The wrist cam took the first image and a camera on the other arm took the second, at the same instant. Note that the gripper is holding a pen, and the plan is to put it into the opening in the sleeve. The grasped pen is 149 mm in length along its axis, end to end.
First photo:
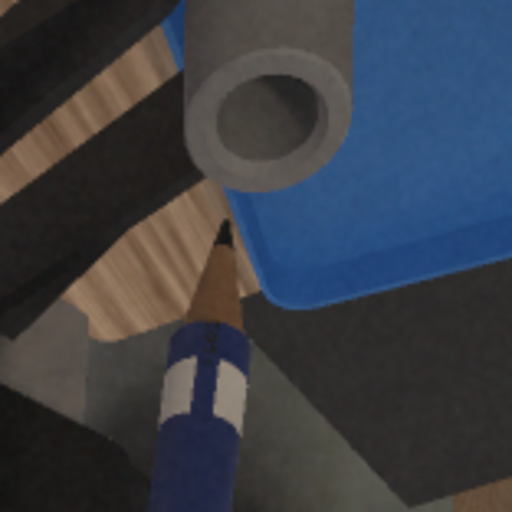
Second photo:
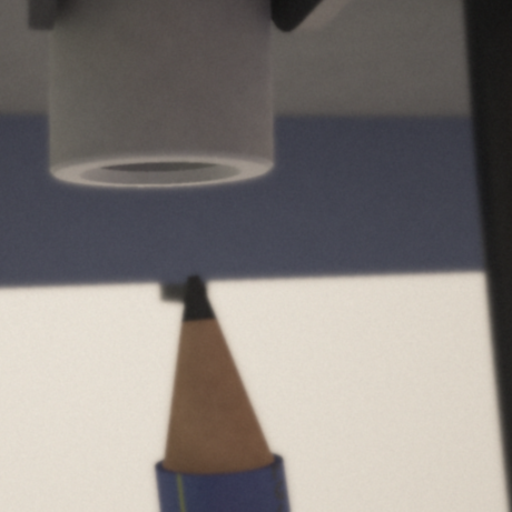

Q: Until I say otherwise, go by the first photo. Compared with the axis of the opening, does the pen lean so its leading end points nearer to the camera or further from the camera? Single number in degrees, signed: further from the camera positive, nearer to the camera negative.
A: 1
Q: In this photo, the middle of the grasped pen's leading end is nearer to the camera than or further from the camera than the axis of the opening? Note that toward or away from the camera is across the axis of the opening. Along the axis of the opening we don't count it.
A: Further
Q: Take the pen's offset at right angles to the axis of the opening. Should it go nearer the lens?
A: Yes
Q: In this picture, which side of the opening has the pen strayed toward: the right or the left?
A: It has strayed toward the left.
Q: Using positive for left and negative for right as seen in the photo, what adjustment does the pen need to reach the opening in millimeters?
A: -4.8 mm
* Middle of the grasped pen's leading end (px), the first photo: (226, 222)
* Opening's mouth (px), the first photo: (267, 129)
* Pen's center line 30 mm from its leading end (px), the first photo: (194, 471)
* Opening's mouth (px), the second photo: (158, 174)
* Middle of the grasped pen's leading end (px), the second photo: (193, 275)
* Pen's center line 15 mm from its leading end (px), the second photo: (217, 459)
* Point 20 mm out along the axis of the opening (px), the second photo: (161, 395)
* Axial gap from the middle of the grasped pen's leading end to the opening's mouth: 9.2 mm
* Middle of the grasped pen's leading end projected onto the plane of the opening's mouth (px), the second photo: (191, 166)
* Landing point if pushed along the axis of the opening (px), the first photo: (227, 143)
